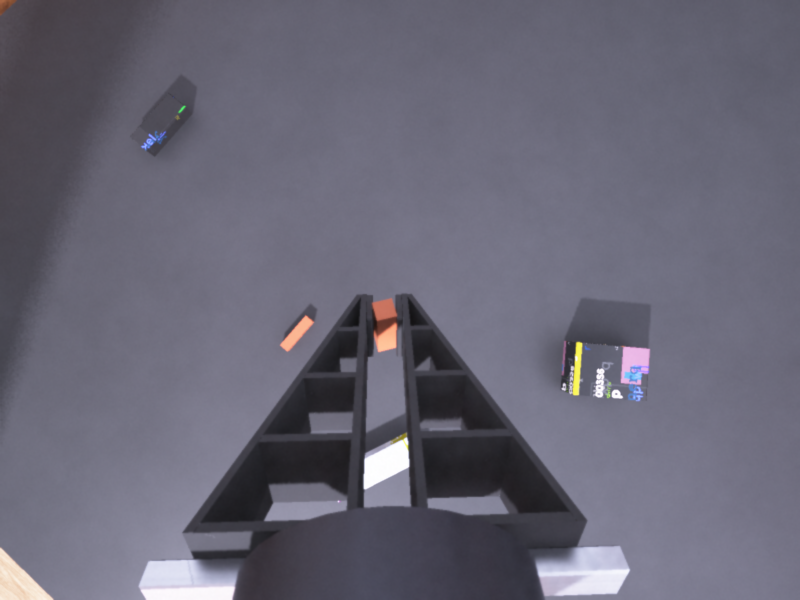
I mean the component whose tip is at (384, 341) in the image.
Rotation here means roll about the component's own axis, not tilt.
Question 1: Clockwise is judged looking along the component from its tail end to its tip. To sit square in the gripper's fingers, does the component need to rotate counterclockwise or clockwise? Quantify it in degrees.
14 degrees clockwise
